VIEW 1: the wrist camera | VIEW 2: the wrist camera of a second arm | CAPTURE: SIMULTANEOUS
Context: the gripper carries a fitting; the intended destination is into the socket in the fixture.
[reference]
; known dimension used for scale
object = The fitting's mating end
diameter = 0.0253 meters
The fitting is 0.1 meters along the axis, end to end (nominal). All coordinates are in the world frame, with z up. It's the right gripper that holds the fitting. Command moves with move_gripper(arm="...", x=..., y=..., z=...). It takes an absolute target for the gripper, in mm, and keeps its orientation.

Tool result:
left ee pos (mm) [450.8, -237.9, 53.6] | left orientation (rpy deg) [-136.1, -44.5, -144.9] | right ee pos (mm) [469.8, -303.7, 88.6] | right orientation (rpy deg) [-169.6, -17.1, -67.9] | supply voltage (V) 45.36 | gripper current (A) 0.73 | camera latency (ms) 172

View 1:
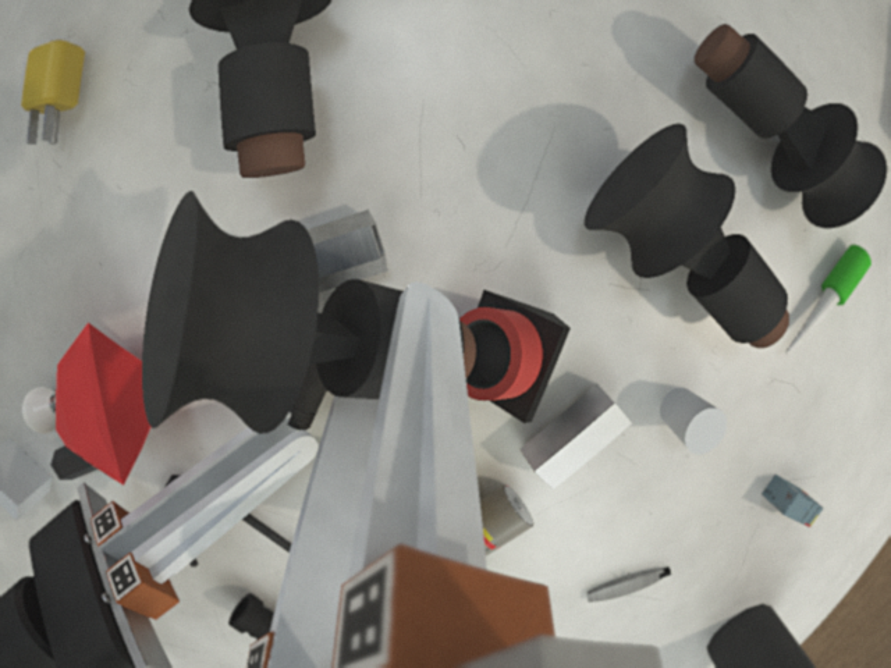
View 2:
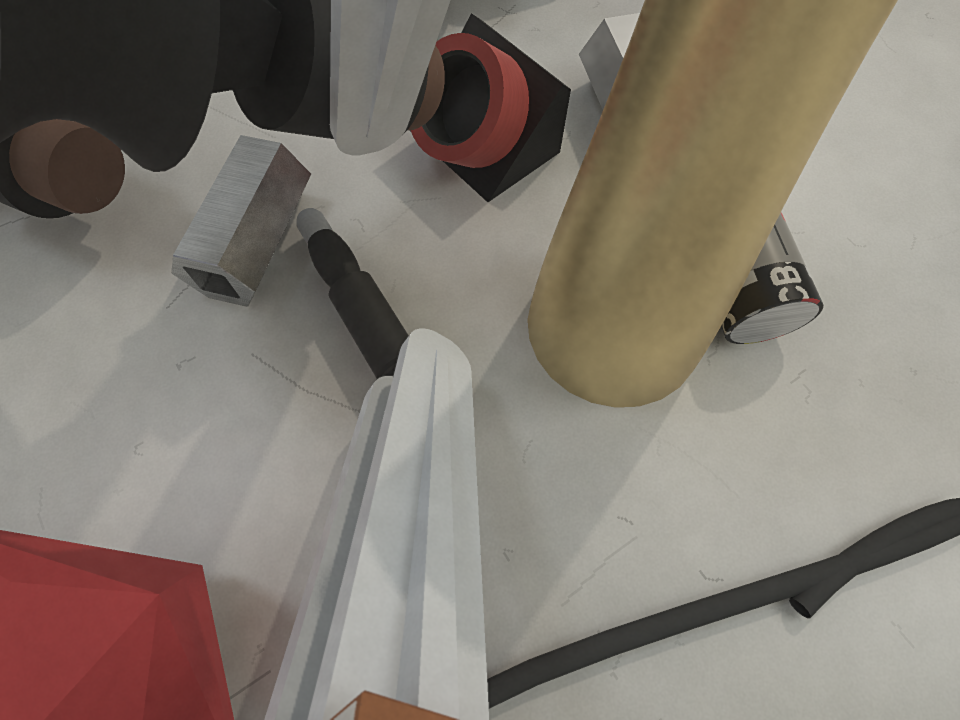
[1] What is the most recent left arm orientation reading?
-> [-136.1, -44.5, -144.9]
